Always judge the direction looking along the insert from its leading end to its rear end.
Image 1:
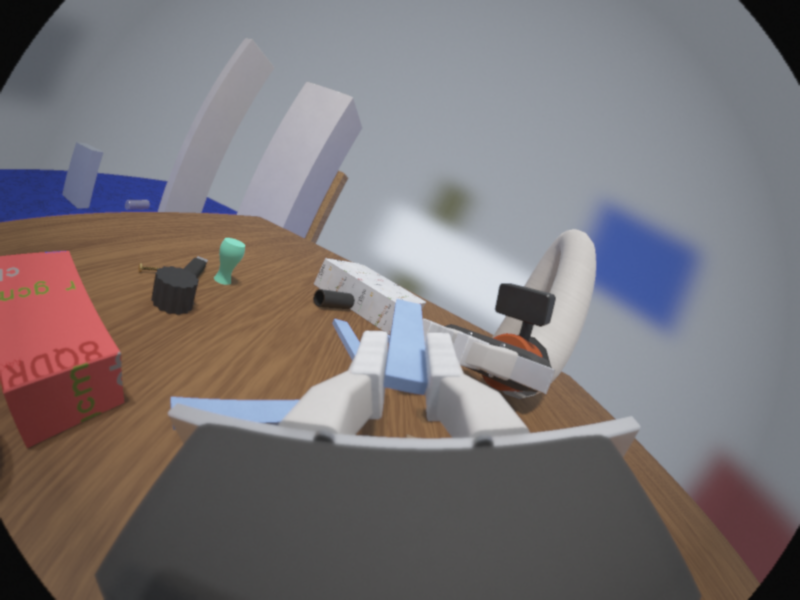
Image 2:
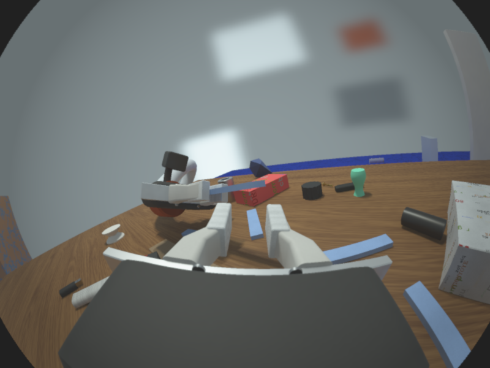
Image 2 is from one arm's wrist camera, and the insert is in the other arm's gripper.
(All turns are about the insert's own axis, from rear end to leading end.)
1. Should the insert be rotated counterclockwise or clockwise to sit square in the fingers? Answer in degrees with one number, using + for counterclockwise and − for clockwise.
-12
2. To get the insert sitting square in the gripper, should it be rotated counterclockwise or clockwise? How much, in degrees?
Clockwise, 12°
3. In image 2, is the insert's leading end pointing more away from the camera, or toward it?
Toward
